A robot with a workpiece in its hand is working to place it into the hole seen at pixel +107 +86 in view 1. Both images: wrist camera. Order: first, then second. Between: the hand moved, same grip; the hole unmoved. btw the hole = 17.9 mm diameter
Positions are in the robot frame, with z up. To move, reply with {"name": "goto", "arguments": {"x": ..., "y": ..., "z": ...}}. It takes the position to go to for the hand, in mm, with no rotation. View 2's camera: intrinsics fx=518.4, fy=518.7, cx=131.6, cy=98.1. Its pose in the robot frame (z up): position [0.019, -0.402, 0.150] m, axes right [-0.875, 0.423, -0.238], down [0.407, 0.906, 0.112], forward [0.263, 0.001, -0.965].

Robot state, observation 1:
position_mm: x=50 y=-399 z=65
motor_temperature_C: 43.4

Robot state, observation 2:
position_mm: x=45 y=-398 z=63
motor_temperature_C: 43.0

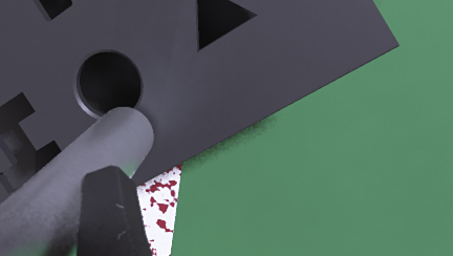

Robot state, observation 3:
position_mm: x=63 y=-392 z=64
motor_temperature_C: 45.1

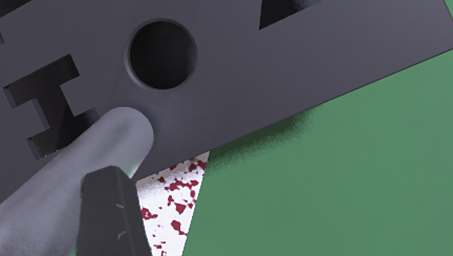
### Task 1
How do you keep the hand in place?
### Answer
{"name": "goto", "arguments": {"x": 63, "y": -392, "z": 64}}
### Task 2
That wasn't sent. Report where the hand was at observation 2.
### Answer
x=45 y=-398 z=63
